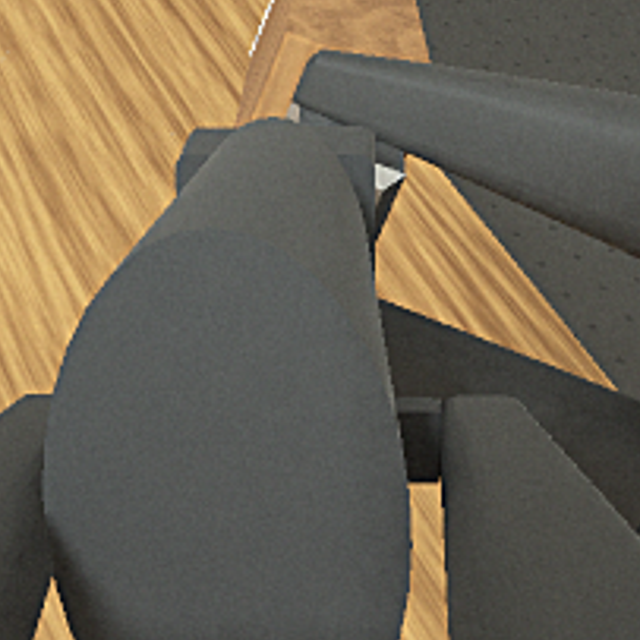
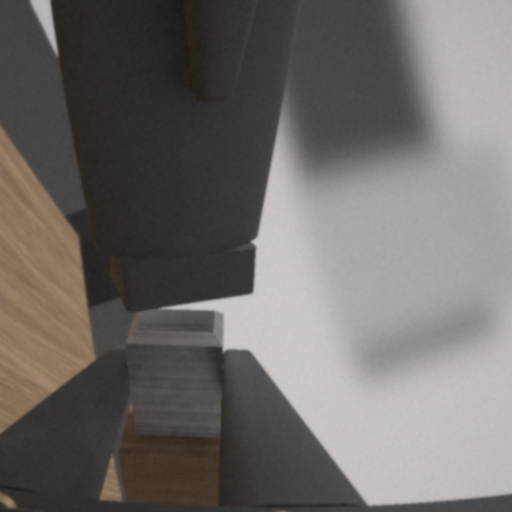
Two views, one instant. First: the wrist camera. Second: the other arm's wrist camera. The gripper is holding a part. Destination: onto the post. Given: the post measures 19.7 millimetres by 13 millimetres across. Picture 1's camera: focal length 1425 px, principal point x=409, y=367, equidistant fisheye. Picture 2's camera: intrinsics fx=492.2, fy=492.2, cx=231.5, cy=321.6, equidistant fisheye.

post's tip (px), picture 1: x=318, y=238
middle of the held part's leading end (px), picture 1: x=284, y=244
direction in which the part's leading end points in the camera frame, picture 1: [-0.01, -0.44, 0.90]
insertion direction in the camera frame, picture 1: [-0.04, -0.45, 0.89]
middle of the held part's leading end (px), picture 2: x=179, y=283
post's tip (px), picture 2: x=176, y=319
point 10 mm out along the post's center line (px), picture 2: x=175, y=276
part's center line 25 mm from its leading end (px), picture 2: x=178, y=165
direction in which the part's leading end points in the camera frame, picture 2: [-0.03, 0.87, 0.49]
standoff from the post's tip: 6.4 mm
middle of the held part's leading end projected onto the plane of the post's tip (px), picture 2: x=180, y=310
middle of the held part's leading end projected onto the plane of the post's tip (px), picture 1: x=286, y=223

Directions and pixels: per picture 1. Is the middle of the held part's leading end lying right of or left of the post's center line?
left

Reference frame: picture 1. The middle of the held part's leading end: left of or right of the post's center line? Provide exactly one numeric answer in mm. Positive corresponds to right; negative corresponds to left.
-3.7

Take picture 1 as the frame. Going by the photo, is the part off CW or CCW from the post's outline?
It's off 22° CCW.

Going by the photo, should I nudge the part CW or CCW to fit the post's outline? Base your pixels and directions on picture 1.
Nudge it 22° CW.

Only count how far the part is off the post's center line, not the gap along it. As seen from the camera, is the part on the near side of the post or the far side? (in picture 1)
near

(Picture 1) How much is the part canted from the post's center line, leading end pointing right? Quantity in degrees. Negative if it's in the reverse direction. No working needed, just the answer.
2

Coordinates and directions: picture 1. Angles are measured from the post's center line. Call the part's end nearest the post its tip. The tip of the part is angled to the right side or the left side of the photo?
It is angled to the right side.

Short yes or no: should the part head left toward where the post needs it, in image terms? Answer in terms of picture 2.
Yes

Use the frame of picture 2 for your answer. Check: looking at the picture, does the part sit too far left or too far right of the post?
Too far right
